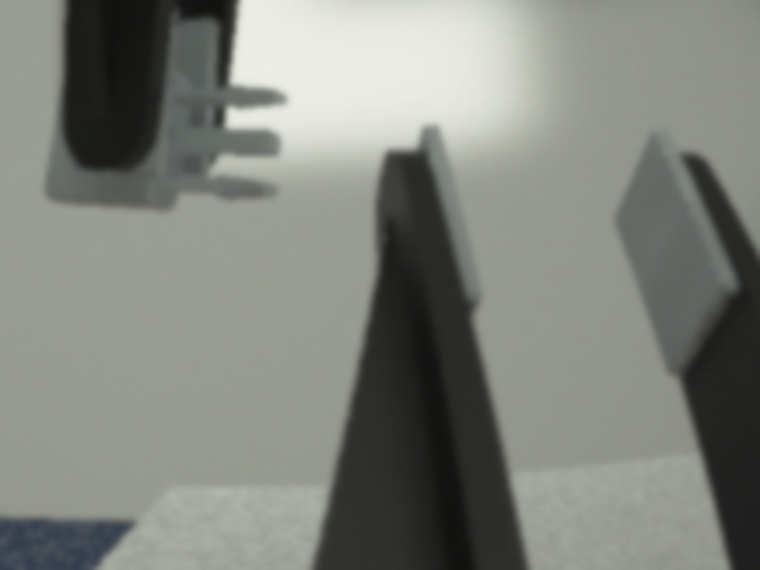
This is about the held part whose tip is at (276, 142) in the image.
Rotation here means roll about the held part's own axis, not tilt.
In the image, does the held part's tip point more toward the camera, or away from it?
Toward
